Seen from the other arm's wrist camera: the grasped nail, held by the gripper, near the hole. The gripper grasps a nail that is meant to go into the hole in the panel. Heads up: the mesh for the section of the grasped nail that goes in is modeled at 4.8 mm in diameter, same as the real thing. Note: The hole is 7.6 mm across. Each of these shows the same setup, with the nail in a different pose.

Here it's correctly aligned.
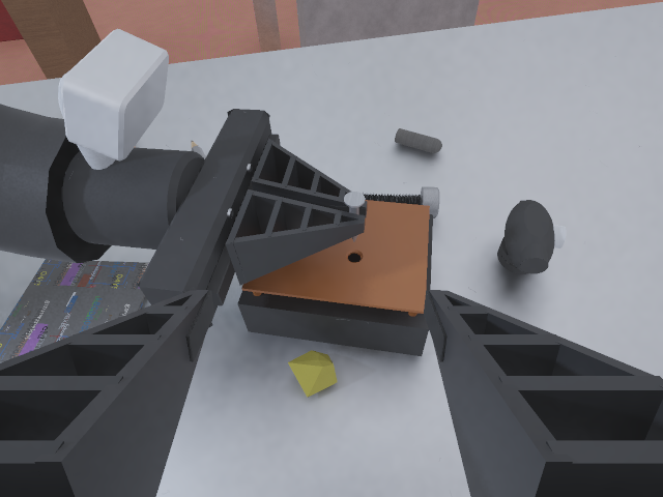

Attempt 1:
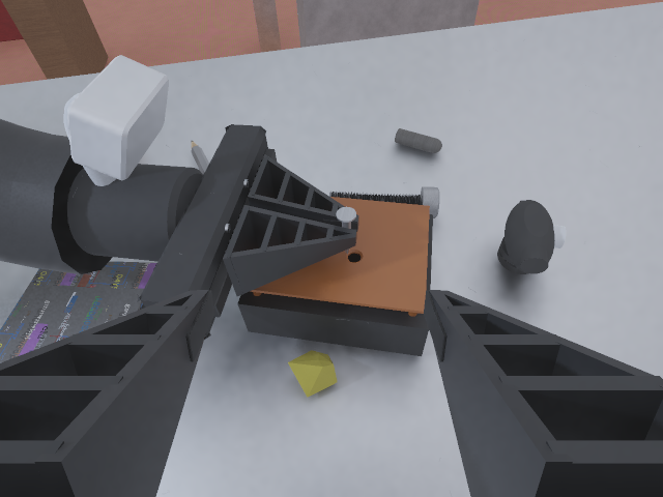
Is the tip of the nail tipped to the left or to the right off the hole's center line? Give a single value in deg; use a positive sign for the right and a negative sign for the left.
0

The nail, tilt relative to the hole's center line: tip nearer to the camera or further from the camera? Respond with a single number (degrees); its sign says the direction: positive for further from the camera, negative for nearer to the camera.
0

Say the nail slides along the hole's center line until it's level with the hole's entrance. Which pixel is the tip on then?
[347, 254]

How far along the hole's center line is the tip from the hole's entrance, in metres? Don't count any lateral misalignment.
0.0010 m

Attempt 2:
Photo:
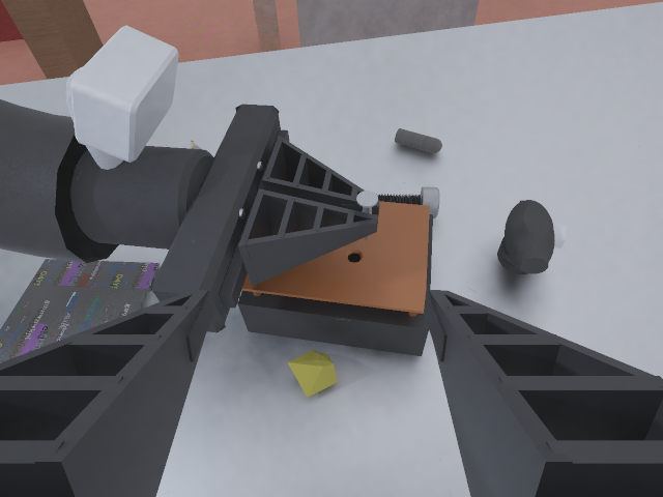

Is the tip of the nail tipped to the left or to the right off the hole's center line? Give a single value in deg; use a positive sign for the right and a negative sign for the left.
0

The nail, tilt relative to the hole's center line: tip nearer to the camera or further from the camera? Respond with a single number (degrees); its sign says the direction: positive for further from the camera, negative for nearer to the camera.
2

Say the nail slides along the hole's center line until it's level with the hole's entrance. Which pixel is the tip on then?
[365, 257]

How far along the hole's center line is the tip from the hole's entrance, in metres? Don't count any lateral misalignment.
0.0148 m

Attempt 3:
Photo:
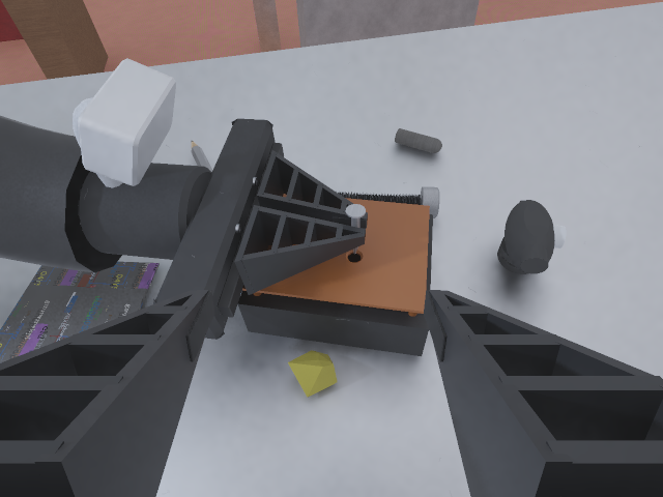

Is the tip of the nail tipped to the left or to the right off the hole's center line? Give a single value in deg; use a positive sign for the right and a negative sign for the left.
-1

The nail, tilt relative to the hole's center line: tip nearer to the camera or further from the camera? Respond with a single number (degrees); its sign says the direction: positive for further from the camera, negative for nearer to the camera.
-5

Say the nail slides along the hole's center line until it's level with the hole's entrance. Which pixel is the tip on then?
[354, 253]

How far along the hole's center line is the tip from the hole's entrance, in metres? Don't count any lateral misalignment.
0.0002 m

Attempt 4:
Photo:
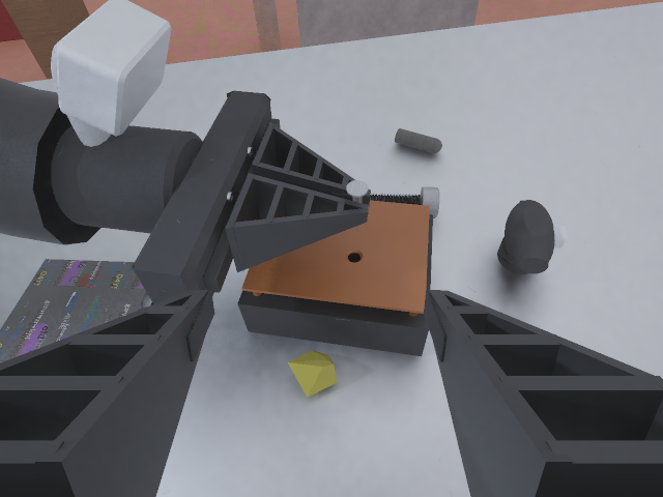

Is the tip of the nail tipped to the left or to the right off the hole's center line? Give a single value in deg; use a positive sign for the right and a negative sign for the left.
0

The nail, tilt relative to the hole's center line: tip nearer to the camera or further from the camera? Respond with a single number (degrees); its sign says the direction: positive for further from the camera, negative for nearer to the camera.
3

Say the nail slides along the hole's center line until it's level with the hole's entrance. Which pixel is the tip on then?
[357, 254]

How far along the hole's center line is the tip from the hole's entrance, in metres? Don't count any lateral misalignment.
0.0201 m

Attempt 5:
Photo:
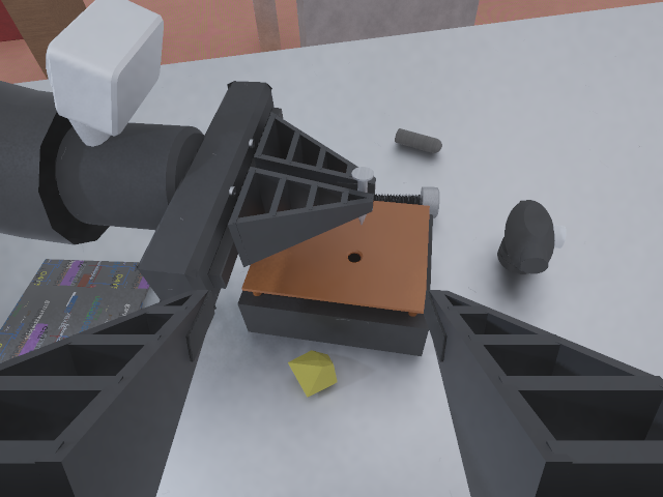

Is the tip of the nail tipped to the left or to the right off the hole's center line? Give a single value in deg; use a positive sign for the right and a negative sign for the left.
0

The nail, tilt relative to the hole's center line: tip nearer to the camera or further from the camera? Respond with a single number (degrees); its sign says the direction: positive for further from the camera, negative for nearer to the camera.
-5

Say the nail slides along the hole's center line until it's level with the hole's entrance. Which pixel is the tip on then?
[360, 256]

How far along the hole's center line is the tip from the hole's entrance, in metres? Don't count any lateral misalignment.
0.0268 m

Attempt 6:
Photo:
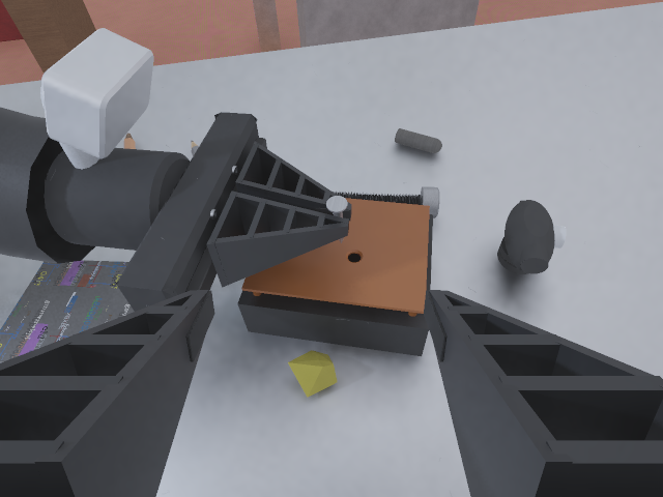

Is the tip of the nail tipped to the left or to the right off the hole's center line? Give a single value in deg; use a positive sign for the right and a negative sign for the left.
3

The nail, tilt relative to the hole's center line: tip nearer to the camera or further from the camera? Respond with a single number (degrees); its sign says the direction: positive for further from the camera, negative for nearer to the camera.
4

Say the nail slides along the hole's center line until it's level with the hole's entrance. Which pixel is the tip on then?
[341, 256]

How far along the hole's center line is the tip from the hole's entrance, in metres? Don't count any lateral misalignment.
0.0118 m
